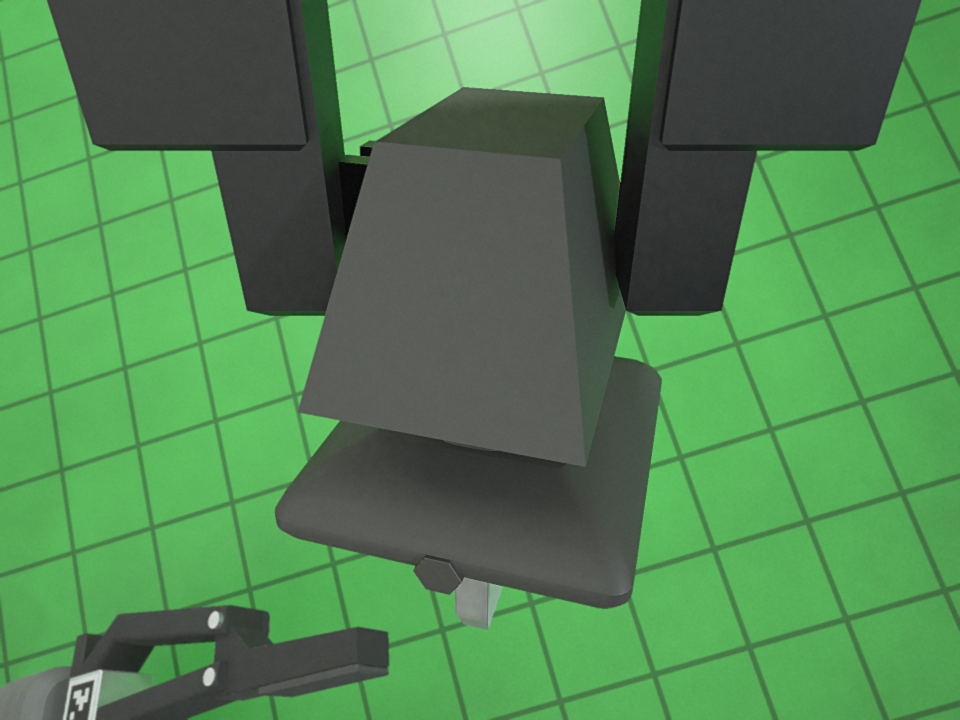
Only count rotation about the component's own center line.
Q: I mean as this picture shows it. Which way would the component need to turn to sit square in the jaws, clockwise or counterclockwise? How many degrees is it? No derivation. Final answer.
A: 16° counterclockwise

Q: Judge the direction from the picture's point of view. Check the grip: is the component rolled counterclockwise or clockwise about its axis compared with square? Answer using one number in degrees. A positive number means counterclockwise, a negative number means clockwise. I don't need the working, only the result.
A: -16

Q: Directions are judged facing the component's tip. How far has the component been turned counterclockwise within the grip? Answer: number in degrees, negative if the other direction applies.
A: 16
